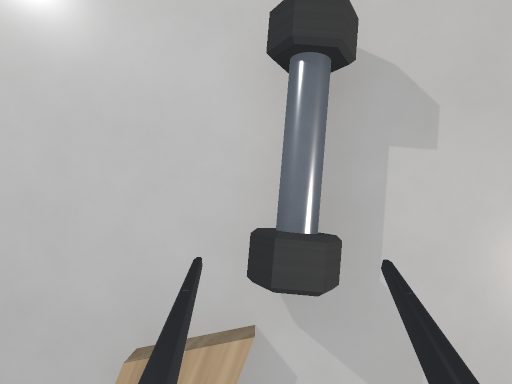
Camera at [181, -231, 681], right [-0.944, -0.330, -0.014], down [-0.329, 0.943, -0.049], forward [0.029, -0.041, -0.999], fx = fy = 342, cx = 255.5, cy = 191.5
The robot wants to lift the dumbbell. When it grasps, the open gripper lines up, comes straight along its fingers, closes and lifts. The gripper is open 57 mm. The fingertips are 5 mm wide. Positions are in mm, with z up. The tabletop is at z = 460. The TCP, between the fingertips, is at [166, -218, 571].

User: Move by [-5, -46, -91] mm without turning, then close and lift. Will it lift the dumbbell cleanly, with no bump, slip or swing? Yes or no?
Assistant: Yes

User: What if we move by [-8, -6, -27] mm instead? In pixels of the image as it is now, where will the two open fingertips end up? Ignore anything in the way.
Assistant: [238, 242] and [381, 244]
